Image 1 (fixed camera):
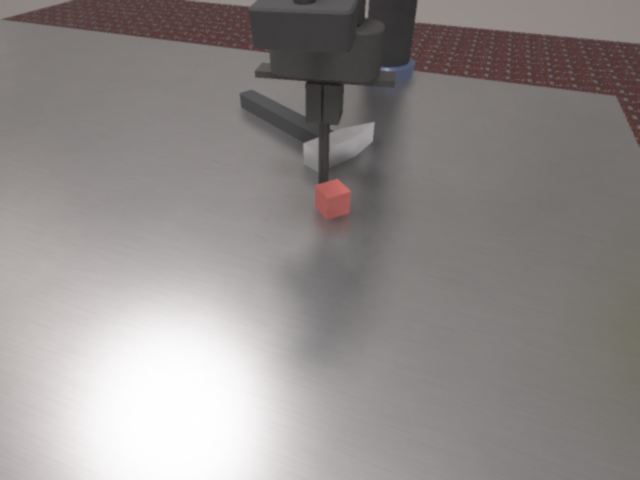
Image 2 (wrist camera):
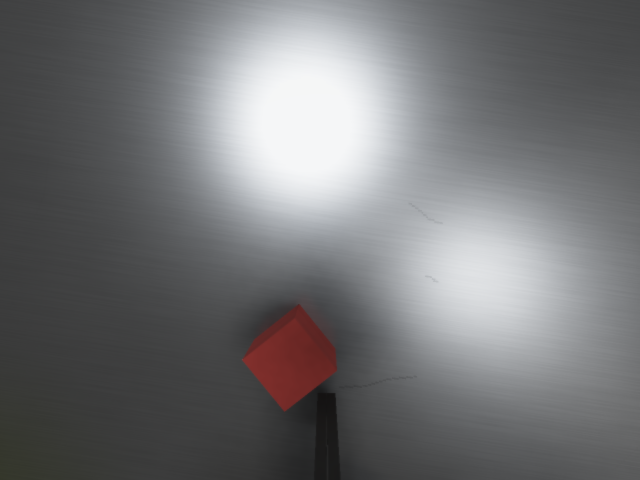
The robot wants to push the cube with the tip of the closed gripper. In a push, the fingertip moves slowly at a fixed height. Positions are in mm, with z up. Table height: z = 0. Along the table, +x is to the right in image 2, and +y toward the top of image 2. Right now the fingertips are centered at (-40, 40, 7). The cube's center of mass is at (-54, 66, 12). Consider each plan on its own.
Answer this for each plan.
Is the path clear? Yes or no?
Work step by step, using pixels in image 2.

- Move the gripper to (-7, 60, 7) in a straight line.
Path of the gripper's tip: (326, 414) to (410, 365)
Height above the table: 7 mm to 7 mm
Nothing is in the way.
Answer: Yes

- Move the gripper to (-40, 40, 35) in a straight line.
Path of the gripper's tip: (326, 414) to (327, 456)
Height above the table: 7 mm to 35 mm
Nothing is in the way.
Answer: Yes
